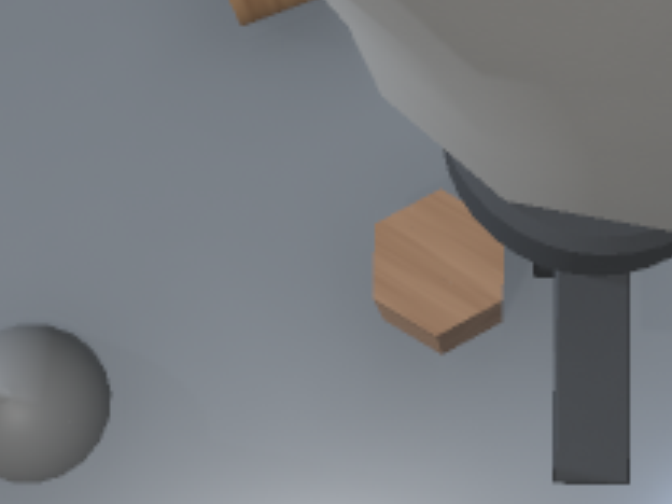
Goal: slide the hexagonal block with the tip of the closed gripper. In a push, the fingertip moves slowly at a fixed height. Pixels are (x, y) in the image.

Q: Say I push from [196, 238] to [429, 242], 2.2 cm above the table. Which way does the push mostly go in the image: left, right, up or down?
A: right

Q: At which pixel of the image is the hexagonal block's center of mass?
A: [441, 275]

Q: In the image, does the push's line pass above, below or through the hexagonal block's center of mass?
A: Above it

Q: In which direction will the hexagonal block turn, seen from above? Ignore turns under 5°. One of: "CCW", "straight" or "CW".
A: CW
